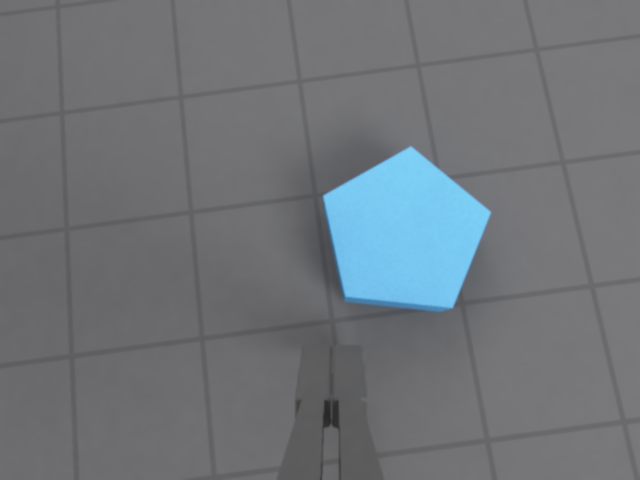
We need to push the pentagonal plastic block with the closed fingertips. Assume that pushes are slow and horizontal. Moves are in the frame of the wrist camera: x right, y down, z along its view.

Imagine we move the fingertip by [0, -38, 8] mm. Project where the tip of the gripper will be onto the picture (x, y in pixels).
[332, 223]

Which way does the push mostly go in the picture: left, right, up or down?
up

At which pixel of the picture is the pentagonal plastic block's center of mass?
[400, 236]

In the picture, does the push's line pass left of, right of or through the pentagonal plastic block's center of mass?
Left of it

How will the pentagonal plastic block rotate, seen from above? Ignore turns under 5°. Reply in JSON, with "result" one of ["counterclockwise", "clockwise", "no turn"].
{"result": "clockwise"}

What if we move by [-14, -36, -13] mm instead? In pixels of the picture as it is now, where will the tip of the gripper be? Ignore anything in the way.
[277, 230]
